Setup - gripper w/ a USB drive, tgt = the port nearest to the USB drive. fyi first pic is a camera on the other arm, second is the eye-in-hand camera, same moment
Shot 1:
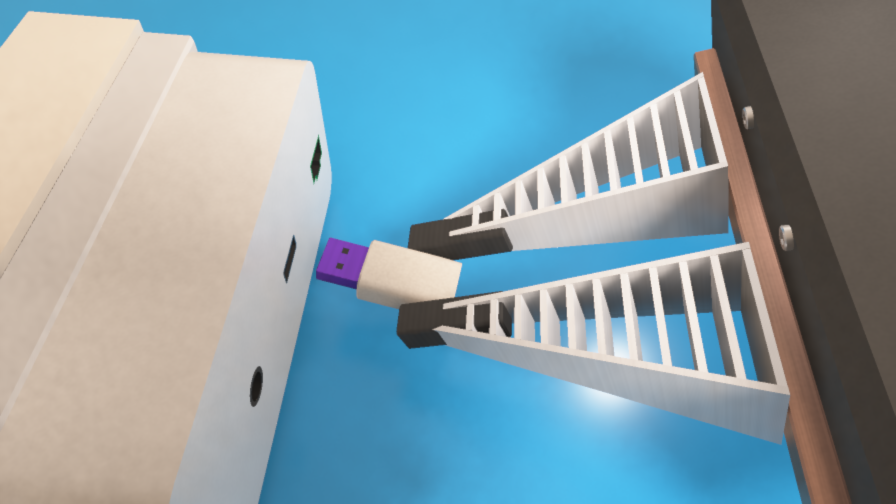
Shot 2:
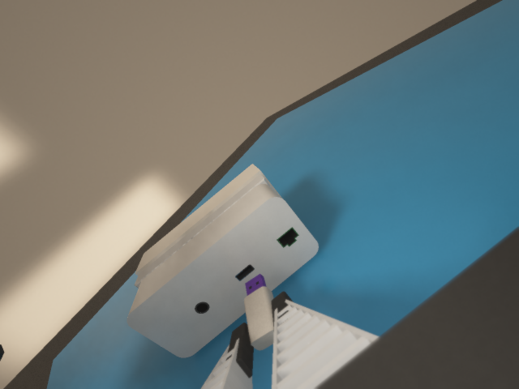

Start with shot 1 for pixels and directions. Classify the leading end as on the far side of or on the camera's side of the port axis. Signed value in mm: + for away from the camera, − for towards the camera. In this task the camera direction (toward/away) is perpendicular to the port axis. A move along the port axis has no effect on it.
5
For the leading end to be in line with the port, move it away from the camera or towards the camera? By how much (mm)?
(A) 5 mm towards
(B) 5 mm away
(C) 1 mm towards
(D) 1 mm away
A
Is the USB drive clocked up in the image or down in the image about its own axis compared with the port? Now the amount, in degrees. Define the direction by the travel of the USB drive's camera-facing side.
up, 1°
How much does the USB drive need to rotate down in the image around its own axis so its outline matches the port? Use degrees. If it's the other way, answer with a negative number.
1
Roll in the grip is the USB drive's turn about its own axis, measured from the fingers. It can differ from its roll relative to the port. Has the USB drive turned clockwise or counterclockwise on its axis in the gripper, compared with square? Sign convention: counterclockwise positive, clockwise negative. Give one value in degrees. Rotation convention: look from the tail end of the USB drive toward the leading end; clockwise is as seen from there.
0
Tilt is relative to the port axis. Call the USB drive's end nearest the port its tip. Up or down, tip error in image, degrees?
Up 10°
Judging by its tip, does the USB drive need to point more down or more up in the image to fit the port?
down
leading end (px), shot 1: [322, 257]
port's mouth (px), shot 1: [290, 258]
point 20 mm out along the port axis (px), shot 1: [363, 264]
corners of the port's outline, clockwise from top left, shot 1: [293, 235], [296, 245], [286, 282], [283, 272]
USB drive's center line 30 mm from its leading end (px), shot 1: [426, 284]
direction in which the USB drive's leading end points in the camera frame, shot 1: [-0.97, -0.25, -0.01]
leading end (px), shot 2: [254, 280]
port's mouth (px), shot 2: [244, 272]
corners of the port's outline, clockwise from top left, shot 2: [235, 276], [249, 264], [254, 269], [240, 280]
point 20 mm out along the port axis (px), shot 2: [250, 293]
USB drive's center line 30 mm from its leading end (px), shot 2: [264, 324]
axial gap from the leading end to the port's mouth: 8 mm
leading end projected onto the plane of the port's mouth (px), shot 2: [251, 272]
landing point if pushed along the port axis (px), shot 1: [294, 255]
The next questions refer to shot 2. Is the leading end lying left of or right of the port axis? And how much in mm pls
right, 4 mm
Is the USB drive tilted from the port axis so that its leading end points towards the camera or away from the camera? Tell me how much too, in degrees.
towards, 9°
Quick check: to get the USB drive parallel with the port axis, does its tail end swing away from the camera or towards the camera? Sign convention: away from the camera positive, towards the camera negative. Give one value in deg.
-9
